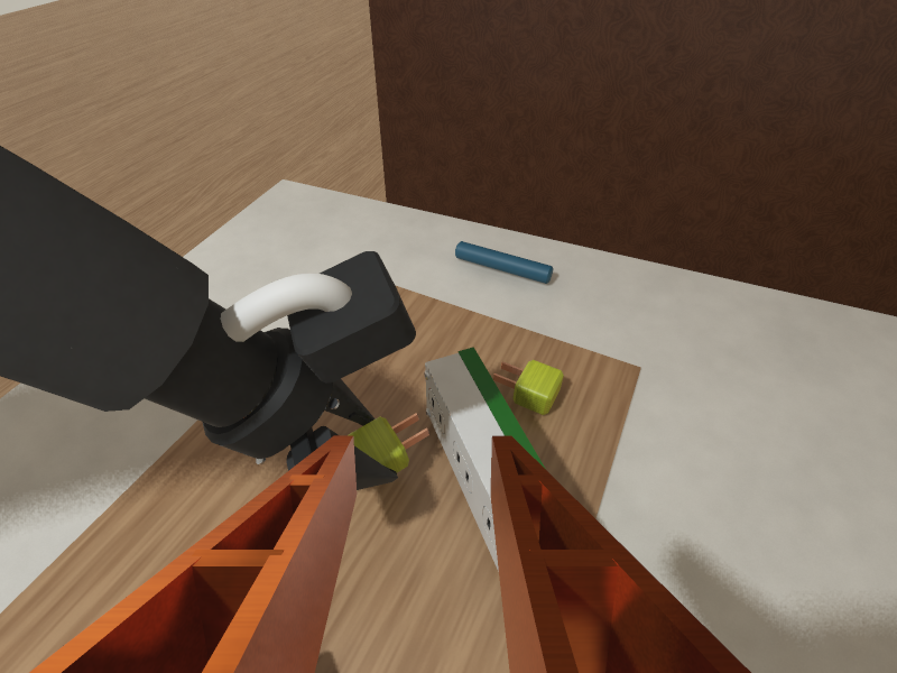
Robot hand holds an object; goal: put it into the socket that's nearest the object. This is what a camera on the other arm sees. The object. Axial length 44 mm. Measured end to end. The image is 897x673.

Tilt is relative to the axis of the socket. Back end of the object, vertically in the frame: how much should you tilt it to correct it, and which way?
13°, up

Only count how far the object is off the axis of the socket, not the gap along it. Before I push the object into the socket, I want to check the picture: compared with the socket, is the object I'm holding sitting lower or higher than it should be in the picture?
lower

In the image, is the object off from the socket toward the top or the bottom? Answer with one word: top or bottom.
bottom
